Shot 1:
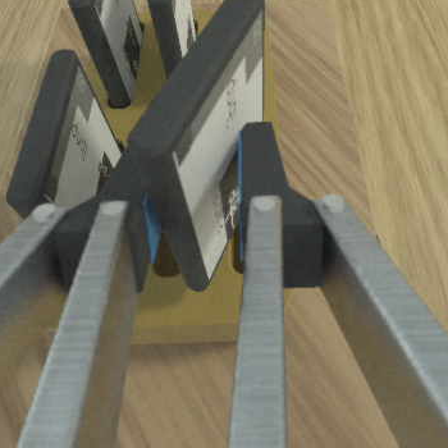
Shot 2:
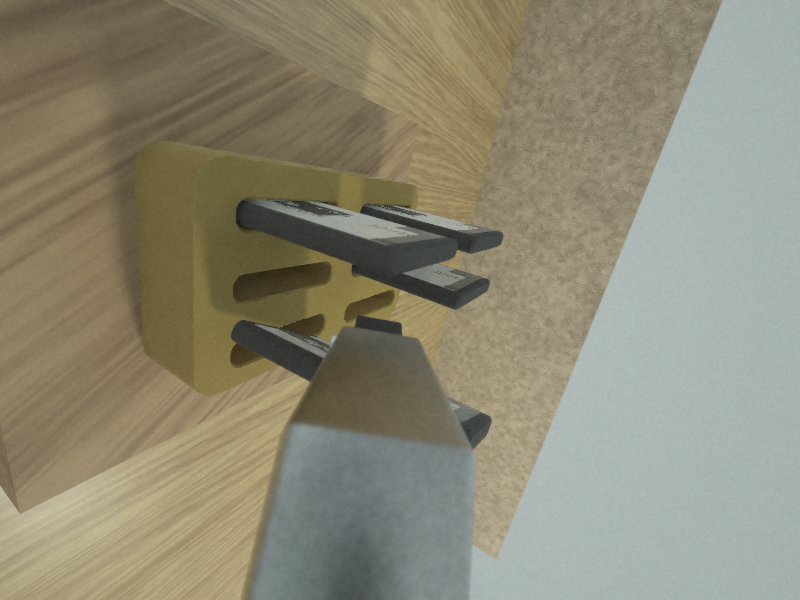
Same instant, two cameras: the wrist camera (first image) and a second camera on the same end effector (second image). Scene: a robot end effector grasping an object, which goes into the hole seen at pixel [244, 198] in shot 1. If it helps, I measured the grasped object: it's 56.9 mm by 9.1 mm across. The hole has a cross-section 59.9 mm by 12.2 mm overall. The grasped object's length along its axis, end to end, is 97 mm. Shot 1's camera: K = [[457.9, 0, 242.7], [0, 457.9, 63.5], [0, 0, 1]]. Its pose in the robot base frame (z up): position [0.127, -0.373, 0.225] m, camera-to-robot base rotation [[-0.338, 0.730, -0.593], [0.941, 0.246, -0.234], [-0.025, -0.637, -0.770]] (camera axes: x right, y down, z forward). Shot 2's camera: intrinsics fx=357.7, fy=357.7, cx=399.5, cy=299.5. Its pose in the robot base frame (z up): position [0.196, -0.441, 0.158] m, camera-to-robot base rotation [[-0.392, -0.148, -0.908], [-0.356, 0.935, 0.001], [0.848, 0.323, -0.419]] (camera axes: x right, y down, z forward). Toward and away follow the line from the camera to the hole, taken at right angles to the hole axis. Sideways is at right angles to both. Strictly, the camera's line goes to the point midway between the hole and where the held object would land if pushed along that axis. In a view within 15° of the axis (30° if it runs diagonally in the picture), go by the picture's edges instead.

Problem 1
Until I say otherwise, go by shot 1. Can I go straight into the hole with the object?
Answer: Not yet. Roll the object 26 degrees counterclockwise, as seen from its rear end. Move the object 7.8 mm right and 11.3 mm to the far side. Then guide it straight in.
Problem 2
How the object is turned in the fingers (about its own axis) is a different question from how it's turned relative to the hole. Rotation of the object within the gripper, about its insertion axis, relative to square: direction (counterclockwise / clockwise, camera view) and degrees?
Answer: clockwise, 26°
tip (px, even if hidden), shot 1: [227, 219]
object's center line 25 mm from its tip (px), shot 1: [223, 190]
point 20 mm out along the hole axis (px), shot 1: [243, 176]
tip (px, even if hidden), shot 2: [278, 337]
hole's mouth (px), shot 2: [285, 337]
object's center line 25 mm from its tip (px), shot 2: [321, 358]
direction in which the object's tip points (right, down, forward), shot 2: [-0.86, -0.31, 0.40]
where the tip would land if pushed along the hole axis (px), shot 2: [267, 331]
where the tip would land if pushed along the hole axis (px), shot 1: [228, 226]
